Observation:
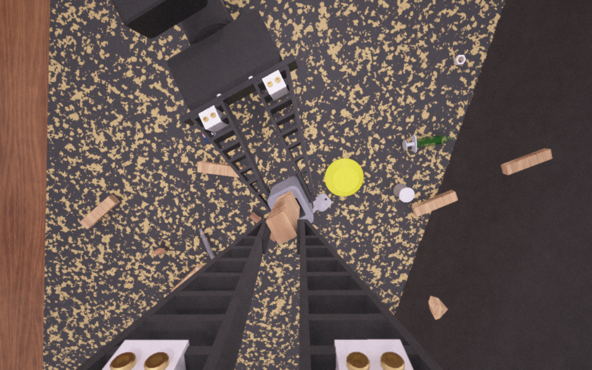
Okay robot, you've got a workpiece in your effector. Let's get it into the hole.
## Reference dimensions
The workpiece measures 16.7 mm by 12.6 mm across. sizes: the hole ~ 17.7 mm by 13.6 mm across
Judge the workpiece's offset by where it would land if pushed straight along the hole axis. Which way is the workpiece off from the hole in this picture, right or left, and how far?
Left, 4.9 mm

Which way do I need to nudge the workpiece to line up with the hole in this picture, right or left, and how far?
Right, 4.9 mm

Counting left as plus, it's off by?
4.9 mm

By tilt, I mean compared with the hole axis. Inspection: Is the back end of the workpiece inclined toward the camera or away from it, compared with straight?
The back end is inclined 6° toward the camera.

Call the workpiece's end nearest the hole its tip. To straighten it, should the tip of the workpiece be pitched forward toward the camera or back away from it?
The tip should be pitched forward toward the camera.

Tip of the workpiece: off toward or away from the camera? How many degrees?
Away, 6°

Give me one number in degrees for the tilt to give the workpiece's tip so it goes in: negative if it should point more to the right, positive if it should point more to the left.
+2°

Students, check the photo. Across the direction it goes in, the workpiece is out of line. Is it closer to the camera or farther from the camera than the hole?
Closer

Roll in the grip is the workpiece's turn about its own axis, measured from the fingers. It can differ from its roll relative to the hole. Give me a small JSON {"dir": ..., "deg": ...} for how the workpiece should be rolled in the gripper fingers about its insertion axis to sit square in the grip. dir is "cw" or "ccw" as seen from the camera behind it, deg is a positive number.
{"dir": "cw", "deg": 27}

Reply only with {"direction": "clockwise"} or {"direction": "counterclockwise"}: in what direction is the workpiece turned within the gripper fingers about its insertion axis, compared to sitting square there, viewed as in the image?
{"direction": "counterclockwise"}

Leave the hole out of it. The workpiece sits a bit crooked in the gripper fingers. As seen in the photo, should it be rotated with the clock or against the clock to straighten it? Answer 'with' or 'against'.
with
